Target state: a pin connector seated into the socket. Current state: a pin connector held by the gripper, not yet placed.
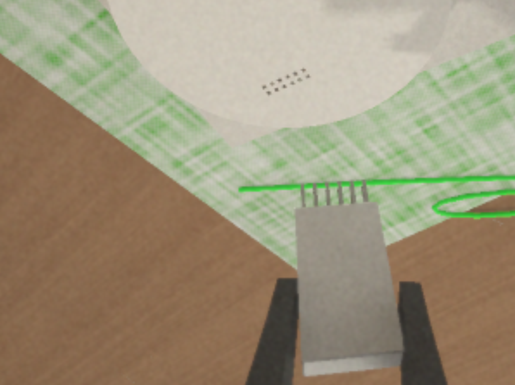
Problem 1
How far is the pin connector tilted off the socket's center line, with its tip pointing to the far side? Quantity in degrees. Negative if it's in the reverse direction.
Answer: -4
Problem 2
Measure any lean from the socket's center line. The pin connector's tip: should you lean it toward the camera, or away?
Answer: away
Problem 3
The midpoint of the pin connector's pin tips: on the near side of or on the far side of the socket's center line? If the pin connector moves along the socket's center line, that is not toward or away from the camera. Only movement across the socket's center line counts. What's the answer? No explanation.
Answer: near side
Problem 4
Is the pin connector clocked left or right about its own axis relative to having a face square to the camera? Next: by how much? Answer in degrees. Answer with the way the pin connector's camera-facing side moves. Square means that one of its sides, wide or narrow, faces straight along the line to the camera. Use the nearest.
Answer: right, 4 degrees
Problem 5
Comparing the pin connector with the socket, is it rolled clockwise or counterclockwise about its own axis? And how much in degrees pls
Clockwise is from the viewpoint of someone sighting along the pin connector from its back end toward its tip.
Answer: clockwise, 27 degrees
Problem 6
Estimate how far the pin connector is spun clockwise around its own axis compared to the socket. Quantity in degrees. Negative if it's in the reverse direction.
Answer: 27
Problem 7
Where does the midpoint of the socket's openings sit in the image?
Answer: (285, 82)
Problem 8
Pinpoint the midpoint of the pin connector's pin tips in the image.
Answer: (333, 186)
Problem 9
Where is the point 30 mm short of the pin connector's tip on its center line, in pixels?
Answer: (350, 338)
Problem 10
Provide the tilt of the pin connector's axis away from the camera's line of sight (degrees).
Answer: 55 degrees
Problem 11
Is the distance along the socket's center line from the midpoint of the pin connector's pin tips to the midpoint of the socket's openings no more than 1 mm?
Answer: no
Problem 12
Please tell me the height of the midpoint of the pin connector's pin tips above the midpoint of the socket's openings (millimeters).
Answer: 44 mm
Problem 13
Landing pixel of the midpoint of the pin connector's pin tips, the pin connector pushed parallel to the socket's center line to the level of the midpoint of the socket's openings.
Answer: (330, 60)
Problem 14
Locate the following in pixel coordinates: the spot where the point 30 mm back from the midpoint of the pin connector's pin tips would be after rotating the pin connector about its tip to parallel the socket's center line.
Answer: (336, 332)
